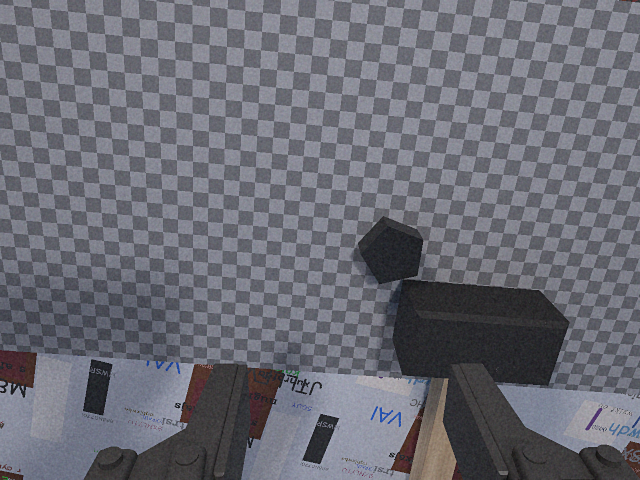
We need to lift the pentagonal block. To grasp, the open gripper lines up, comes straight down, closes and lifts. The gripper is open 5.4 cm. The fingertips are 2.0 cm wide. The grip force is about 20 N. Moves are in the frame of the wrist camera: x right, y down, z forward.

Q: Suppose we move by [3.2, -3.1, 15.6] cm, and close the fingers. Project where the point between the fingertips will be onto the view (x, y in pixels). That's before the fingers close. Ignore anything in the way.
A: [384, 257]

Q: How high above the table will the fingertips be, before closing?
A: 0.7 cm

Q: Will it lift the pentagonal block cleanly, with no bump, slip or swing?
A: Yes.

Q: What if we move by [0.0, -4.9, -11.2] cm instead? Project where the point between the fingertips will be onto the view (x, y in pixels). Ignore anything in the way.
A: [526, 55]

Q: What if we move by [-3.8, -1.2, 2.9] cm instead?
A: [228, 330]

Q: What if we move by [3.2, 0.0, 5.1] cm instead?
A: [423, 350]

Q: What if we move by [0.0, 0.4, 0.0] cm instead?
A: [348, 408]
